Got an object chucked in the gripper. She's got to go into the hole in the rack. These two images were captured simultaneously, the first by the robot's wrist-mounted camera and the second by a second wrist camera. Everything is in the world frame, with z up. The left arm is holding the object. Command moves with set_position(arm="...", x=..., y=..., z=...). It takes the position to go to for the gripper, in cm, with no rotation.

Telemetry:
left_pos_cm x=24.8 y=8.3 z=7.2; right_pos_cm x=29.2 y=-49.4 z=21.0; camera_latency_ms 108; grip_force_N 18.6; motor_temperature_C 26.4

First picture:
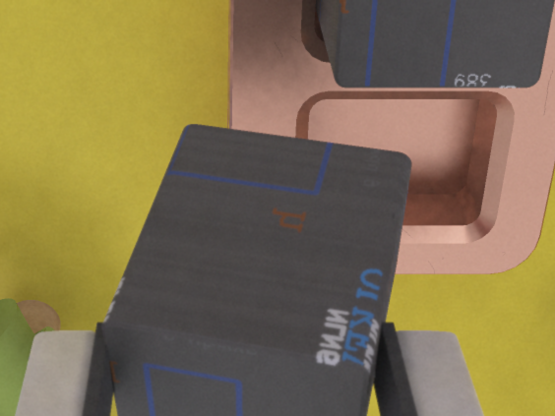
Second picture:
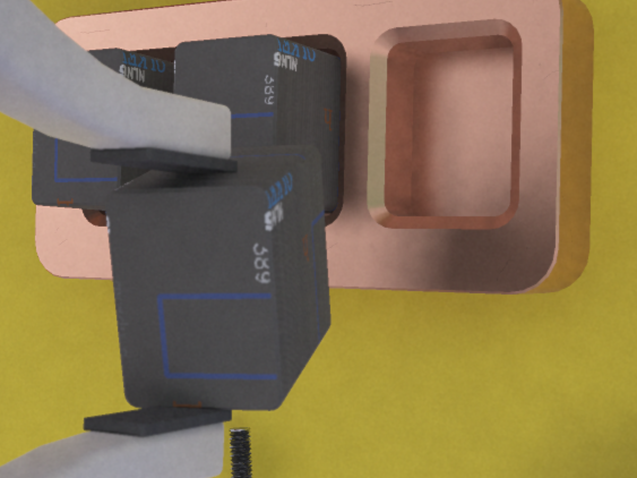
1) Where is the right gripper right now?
x=29.2 y=-49.4 z=21.0
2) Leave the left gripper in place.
set_position(arm="left", x=24.8, y=8.3, z=7.2)
